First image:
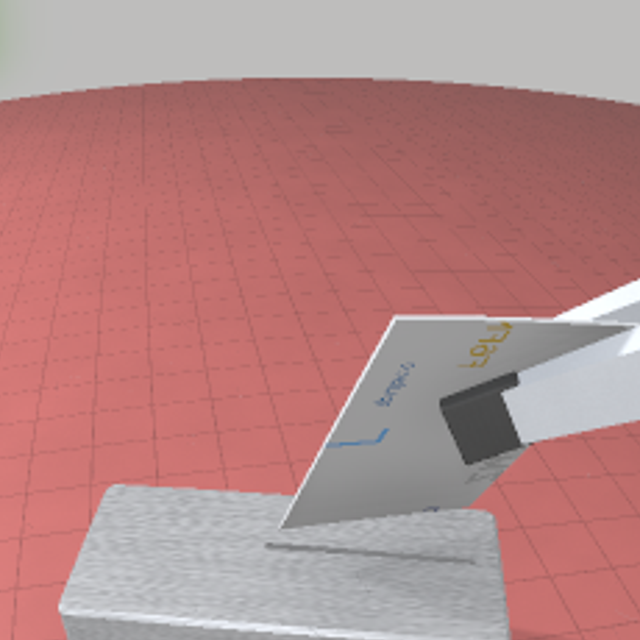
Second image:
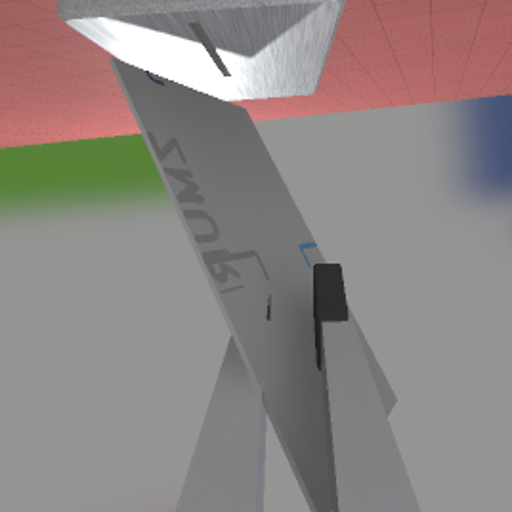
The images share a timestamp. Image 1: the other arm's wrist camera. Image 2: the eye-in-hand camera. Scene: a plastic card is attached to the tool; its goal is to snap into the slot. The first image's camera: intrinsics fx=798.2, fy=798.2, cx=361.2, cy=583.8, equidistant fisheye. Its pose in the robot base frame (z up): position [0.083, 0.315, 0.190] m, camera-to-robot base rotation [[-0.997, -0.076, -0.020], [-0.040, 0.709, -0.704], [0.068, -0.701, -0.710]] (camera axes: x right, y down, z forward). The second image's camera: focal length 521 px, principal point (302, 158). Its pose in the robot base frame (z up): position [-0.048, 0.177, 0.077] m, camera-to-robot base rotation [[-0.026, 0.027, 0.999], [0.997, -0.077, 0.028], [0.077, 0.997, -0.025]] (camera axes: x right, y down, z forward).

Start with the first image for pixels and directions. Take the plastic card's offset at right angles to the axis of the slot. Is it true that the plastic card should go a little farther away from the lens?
No
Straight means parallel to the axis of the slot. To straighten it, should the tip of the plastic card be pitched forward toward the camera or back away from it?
The tip should be pitched forward toward the camera.
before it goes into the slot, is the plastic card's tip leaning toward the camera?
no
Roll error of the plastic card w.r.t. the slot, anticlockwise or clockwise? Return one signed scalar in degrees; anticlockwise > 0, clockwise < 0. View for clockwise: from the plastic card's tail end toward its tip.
22
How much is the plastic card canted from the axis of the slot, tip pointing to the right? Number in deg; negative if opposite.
-16
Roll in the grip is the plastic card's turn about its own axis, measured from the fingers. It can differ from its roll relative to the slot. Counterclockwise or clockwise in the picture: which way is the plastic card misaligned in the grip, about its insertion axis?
counterclockwise
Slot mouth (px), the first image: (369, 553)
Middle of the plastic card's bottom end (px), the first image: (377, 516)
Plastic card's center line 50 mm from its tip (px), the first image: (454, 420)
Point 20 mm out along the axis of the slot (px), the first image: (375, 494)
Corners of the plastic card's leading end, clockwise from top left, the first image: (284, 525), (462, 505), (463, 508), (284, 529)
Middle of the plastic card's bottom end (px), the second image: (190, 88)
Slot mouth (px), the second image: (214, 55)
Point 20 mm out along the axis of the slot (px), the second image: (220, 138)
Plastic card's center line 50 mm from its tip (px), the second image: (284, 279)
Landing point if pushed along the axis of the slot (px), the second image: (188, 56)
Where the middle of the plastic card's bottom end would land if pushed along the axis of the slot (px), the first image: (375, 538)
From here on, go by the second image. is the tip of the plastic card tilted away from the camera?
yes
